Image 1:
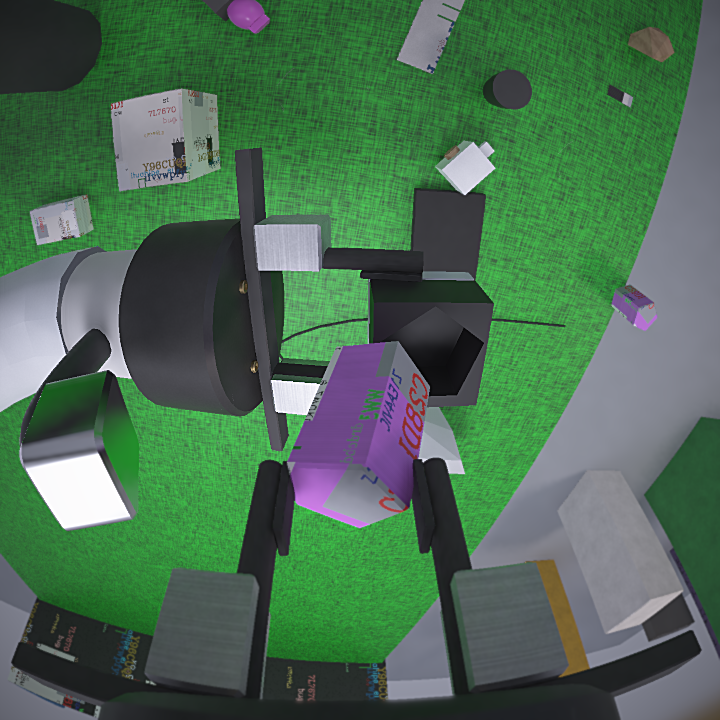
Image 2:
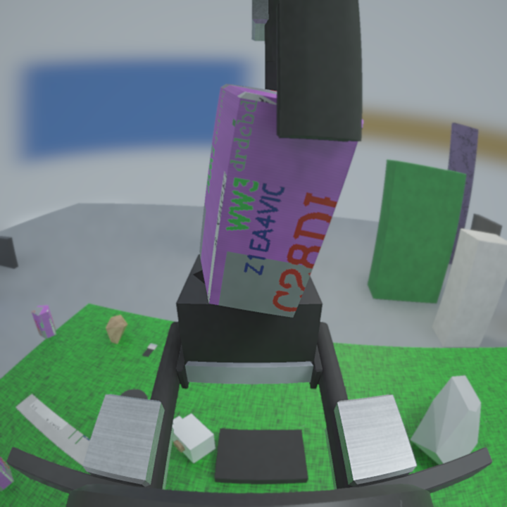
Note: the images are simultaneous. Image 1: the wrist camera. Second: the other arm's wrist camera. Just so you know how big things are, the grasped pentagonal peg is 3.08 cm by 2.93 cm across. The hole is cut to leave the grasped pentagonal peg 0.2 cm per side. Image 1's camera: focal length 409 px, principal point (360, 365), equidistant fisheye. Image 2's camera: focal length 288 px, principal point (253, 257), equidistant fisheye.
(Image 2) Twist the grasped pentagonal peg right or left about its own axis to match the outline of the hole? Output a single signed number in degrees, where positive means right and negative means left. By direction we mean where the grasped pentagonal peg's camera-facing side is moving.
20
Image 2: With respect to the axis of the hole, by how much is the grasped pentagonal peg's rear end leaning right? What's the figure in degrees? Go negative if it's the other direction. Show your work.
Leading end at (253, 276)
30 mm back along its center line: (281, 165)
If it were straight, that would be at (255, 156)
The difference has a component of 24.3 px right
At about 4.61 px/mm, that's 24.3 / 4.61 = 5.3 mm
Its rear end leans asin(5.3 / 30) = 10° that way, so its leading end points left
So: 10
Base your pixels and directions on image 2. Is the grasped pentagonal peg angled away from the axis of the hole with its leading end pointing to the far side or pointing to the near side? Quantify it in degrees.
Far side, 15 degrees
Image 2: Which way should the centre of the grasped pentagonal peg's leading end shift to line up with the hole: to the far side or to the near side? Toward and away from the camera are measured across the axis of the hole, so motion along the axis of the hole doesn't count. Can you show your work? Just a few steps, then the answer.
Image 2: leading end at (253, 276), hole at (249, 274)
Image 1: leading end at (378, 375), hole at (430, 358)
Let g be the gap along the axis, d the offset away from image 2's camera, and s the offset to the right in image 2
s ≈ 1.3 mm
In image 2 it looks -0.4 mm out along the axis: 0.91 g + 0.42 d = -0.4
In image 1 it looks -16.8 mm across the axis (right is positive): 0.92 d - 0.38 s = -16.8
Solving: g = 7.7 mm, d = -17.7 mm
So: Far side
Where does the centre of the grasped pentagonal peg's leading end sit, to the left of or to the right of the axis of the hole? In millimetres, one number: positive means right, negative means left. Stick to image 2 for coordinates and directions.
1.3
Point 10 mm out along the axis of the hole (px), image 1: (436, 375)
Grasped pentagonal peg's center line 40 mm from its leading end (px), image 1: (346, 484)
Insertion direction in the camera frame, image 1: [-0.04, -0.52, 0.85]
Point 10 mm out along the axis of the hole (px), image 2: (249, 245)
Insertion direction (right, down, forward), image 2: [-0.01, 0.93, 0.36]
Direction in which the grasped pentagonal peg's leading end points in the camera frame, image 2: [-0.19, 0.79, 0.58]
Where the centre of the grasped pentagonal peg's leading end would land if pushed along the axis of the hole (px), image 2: (253, 302)
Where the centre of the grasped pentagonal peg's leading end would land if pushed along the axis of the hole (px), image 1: (376, 362)
